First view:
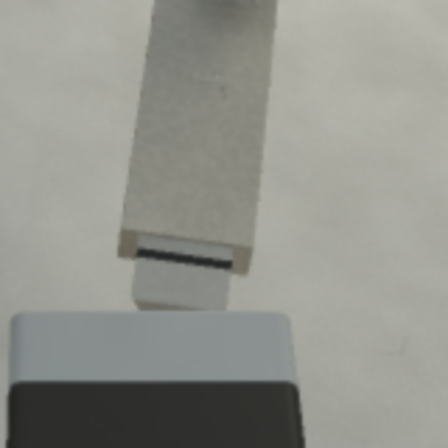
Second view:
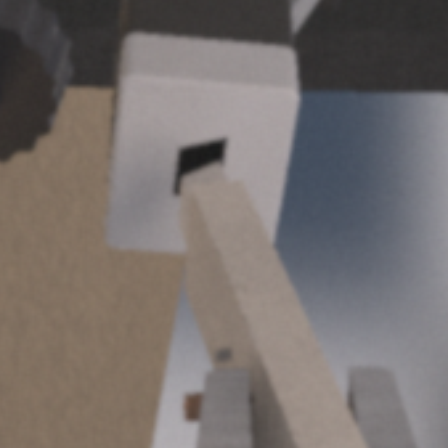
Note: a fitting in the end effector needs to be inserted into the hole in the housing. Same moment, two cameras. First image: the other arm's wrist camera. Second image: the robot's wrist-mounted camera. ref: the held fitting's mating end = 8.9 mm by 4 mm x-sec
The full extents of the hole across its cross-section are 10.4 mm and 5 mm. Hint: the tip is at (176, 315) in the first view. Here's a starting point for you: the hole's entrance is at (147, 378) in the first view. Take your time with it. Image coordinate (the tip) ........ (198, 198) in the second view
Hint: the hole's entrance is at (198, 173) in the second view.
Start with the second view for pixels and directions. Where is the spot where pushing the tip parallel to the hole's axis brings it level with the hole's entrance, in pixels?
(197, 151)

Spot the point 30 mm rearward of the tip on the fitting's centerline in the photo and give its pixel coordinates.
(275, 386)

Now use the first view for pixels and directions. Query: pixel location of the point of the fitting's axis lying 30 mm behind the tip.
(208, 58)

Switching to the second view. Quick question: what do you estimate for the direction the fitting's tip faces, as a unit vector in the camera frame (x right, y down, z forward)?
[-0.22, -0.40, 0.89]

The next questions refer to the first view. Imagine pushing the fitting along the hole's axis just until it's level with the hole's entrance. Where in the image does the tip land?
(180, 381)

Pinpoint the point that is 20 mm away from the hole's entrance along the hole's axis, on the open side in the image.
(140, 215)

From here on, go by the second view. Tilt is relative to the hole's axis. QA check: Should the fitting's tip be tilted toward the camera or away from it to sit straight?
The tip should be tilted 7° toward the camera.

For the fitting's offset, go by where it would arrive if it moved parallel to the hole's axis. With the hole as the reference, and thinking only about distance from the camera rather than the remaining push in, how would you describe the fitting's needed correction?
Further from the camera

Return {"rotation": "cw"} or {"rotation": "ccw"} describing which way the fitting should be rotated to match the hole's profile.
{"rotation": "cw"}

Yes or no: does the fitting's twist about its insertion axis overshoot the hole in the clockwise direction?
No

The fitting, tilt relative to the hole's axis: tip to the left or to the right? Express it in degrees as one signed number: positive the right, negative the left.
-13

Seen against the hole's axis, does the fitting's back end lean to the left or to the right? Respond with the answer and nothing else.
right

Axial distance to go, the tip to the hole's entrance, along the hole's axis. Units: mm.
7.6 mm

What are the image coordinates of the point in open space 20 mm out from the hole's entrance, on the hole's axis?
(199, 305)

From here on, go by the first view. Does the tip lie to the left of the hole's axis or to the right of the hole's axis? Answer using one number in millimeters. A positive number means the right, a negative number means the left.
2.9

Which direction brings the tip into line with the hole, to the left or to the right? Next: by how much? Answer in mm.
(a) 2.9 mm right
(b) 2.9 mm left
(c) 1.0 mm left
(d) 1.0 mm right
b
